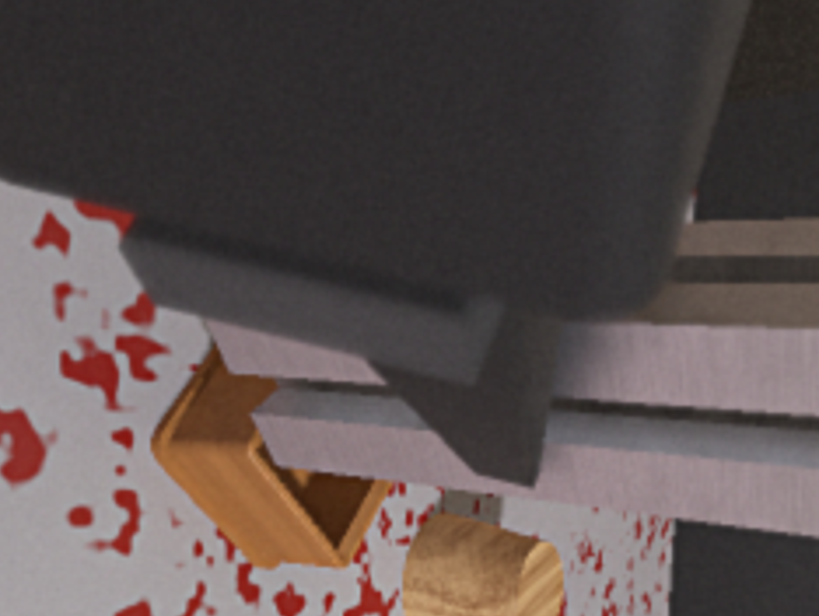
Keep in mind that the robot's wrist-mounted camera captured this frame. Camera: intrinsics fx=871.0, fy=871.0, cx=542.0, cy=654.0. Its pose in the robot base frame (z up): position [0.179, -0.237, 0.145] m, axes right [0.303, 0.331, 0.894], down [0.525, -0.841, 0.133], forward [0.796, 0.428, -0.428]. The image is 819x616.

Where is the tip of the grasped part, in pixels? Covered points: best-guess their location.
[291, 349]
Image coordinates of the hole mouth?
[340, 447]
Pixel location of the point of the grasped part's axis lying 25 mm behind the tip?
[402, 355]
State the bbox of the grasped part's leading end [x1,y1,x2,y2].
[199, 230, 364, 465]
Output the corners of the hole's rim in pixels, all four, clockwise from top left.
[336, 338], [401, 445], [344, 550], [265, 449]
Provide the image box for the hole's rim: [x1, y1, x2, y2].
[265, 338, 401, 550]
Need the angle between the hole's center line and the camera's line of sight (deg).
51°
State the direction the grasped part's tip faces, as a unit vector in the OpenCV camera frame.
[-0.88, -0.19, 0.43]
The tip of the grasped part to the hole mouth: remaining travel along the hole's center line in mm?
4.5 mm
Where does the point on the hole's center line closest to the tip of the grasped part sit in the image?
[357, 448]
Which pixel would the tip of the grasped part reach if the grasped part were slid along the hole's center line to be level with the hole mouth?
[273, 350]
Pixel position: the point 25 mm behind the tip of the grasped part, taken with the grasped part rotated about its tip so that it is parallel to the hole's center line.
[404, 347]
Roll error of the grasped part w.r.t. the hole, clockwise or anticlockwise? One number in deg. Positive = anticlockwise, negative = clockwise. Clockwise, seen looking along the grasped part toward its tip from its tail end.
-12
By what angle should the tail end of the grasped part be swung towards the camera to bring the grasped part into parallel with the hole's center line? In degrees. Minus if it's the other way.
-1
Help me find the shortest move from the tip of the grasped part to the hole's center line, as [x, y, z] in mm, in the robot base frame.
[25.5, 0.2, 0.0]
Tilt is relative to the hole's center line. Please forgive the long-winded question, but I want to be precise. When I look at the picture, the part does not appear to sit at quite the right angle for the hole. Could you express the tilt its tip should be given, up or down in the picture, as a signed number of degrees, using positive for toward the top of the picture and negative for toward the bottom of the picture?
-3°
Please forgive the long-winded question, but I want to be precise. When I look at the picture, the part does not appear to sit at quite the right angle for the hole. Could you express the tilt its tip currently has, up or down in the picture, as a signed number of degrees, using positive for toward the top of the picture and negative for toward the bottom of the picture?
+3°
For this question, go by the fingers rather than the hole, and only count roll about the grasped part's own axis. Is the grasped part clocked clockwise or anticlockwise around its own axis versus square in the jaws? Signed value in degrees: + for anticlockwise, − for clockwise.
-21
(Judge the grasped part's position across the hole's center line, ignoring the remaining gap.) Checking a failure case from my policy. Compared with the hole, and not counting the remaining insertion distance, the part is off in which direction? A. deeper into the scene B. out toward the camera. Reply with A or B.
B
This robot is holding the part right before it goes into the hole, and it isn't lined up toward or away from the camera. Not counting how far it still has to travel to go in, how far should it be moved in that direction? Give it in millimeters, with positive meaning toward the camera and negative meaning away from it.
-17.8 mm
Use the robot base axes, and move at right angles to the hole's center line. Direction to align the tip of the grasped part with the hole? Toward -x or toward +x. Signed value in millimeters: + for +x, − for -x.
25.5
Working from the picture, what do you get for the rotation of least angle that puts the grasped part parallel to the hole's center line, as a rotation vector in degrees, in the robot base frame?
[-3, -1, 0]
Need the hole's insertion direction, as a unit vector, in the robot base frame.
[0.00, 0.00, -1.00]
